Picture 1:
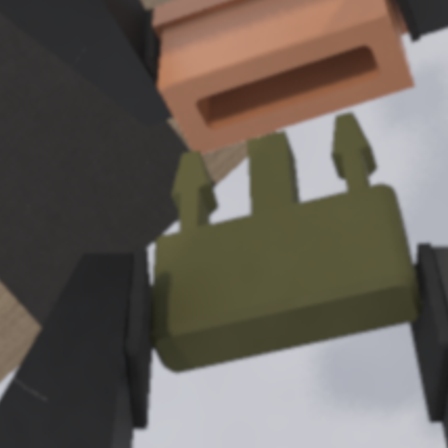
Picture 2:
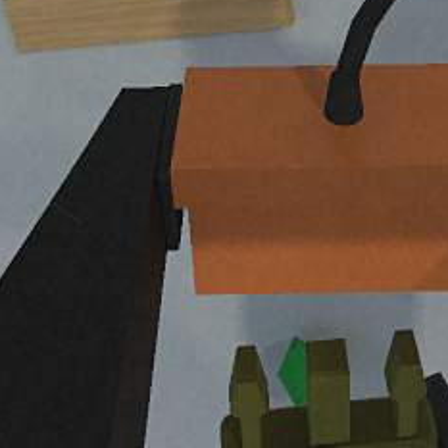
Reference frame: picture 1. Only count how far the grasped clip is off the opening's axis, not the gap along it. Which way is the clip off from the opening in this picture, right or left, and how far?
Left, 3.4 mm
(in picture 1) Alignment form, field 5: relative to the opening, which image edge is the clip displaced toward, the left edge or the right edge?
Left edge
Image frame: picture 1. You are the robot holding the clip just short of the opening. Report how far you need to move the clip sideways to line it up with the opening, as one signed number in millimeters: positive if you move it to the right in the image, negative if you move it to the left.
+3.4 mm
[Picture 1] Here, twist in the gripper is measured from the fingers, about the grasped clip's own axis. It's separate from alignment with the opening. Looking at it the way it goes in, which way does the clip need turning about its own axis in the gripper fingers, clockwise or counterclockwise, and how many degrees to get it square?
16° clockwise
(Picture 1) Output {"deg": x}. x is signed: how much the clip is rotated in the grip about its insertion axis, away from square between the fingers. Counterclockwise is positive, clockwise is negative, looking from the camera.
{"deg": 16}
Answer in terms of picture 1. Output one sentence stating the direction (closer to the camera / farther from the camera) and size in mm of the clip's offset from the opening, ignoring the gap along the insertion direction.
The clip is 3.2 mm closer to the camera.
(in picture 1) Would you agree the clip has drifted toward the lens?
Yes
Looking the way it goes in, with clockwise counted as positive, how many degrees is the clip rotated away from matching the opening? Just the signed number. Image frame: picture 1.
+5
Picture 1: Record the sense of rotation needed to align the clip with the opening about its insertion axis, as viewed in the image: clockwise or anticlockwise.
anticlockwise
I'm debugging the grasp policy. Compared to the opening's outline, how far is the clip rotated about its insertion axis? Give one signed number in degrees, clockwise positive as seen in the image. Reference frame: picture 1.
5°
